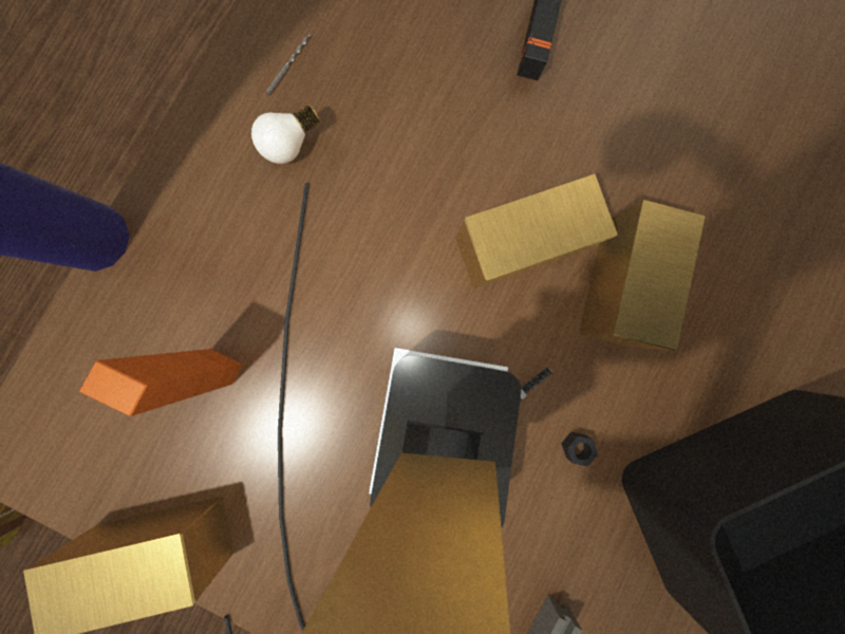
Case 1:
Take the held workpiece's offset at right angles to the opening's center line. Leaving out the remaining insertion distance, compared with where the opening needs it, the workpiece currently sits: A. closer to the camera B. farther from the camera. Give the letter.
A
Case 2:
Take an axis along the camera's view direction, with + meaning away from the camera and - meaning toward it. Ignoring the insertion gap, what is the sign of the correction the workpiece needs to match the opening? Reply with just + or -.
+
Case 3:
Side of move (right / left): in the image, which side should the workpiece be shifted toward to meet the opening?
Right
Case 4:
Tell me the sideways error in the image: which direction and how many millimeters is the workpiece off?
Left, 1.5 mm
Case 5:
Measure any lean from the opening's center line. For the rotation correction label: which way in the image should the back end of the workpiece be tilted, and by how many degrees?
Right, 15°
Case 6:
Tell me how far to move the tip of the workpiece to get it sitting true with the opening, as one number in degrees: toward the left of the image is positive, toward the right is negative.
15°
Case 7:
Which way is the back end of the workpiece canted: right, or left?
It's canted left.
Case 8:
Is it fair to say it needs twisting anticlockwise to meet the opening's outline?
No
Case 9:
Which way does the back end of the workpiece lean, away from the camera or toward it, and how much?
Away from the camera, 4 degrees.
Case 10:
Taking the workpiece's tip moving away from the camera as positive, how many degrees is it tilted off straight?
-4°
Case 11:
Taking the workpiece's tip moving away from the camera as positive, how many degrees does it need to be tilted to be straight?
4°
